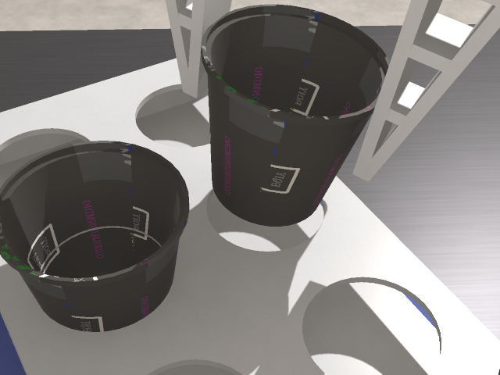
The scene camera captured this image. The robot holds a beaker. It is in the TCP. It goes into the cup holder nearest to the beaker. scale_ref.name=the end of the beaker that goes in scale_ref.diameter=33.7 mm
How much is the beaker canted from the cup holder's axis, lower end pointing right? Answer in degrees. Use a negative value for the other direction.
-8
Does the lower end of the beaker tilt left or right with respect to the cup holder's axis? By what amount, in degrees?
left, 8 deg
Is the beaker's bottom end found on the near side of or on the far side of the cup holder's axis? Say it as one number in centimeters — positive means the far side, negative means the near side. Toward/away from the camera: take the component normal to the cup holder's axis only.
0.02
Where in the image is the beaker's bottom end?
(266, 185)
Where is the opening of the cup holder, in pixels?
(265, 206)
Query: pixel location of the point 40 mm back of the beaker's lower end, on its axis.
(293, 79)
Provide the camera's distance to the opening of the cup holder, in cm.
22.2 cm
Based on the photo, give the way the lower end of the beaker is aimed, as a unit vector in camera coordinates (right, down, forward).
[-0.16, 0.70, 0.70]
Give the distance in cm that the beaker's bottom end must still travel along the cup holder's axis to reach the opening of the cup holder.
0.91 cm
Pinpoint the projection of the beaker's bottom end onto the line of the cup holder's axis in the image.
(266, 185)
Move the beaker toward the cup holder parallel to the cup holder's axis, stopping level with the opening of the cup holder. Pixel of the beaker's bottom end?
(265, 206)
